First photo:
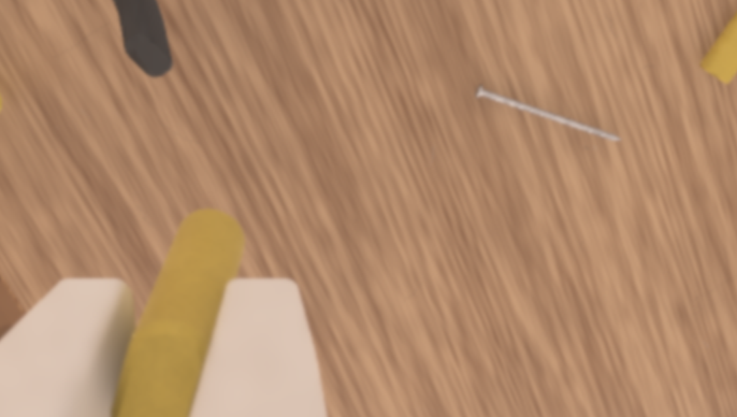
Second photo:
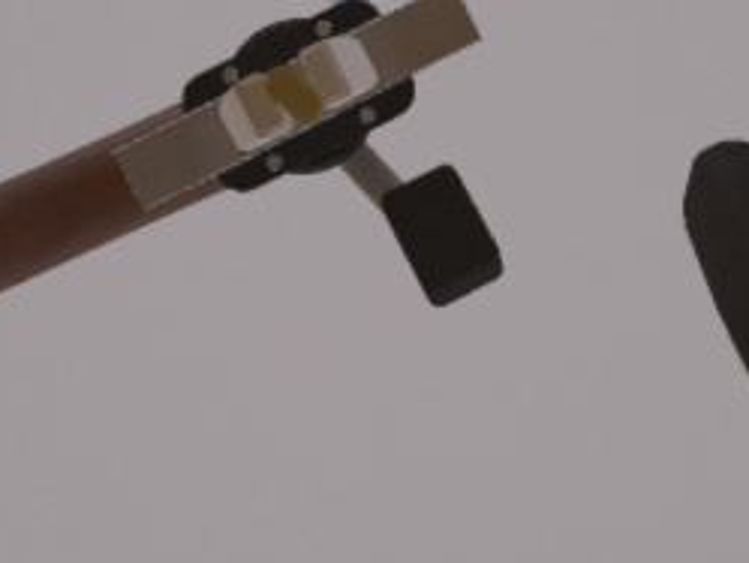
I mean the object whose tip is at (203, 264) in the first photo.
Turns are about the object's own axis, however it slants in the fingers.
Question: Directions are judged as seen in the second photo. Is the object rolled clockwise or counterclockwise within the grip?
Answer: Counterclockwise
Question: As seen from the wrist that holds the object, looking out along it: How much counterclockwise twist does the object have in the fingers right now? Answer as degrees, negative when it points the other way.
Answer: -19.4
